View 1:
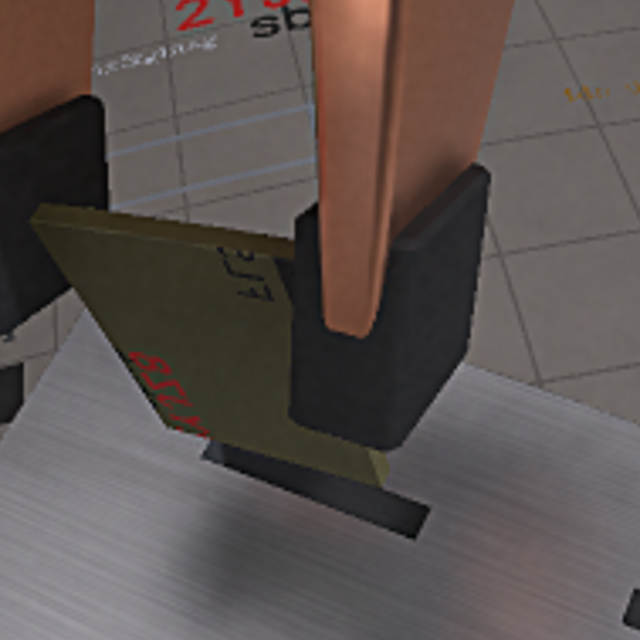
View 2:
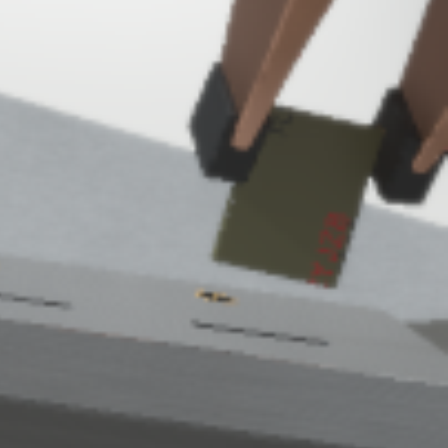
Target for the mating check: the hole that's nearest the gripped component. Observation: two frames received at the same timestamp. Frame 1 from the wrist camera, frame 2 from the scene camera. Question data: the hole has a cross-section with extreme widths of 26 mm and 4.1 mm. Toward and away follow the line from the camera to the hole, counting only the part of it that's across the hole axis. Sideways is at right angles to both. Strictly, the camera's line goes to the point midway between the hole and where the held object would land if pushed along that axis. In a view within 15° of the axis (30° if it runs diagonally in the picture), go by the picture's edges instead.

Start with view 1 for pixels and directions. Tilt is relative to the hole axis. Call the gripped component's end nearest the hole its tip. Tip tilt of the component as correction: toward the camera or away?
As correction, the tip should be tilted 4° away from the camera.
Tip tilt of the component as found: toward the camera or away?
As found, the tip is tilted 4° toward the camera.
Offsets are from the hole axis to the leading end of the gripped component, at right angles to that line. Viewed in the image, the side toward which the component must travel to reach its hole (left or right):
Right
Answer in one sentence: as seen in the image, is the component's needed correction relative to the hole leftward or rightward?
Its needed correction is rightward.
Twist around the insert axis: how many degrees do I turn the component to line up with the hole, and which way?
2°, clockwise
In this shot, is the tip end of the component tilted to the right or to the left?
It's tilted to the right.
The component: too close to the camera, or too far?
Too close
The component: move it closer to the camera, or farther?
Farther
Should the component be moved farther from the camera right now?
Yes
